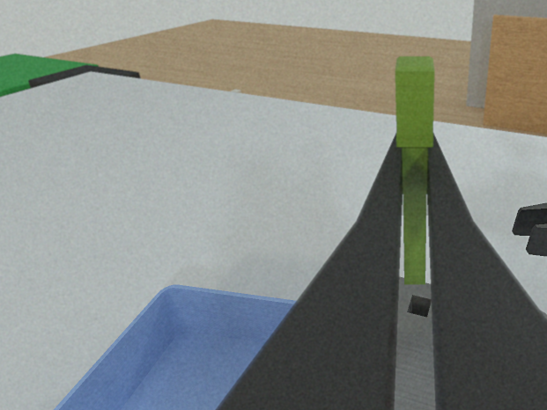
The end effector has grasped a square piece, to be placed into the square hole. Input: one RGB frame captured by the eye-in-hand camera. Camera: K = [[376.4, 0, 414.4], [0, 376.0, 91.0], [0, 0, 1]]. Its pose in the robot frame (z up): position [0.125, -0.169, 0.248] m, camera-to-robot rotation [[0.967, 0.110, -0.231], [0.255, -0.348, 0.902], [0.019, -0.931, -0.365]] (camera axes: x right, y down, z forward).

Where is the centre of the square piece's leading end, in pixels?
[414, 275]
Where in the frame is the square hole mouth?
[419, 305]
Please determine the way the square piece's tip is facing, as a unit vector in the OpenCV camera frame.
[0.00, 0.92, 0.40]
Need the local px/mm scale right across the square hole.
2.5
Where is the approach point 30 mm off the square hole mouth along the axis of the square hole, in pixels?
[421, 247]
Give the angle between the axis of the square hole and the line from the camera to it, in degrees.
39
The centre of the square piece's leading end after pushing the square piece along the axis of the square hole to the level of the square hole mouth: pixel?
[414, 309]
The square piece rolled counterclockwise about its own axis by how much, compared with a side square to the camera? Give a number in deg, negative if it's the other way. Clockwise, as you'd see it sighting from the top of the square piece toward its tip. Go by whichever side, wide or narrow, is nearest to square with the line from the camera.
0
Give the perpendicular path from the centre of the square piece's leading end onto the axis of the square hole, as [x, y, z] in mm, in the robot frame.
[1.7, 2.3, 0.0]
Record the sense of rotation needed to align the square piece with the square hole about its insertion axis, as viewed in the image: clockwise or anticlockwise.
clockwise
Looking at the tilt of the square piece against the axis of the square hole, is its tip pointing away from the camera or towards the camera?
away
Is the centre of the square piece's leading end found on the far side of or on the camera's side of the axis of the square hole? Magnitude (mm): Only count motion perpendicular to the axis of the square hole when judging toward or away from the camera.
2 mm to the camera's side
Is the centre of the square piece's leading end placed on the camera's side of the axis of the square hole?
yes
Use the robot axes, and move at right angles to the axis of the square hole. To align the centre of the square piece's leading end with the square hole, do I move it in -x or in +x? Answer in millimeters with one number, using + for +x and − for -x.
2
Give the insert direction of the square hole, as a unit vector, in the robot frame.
[0.00, 0.00, -1.00]
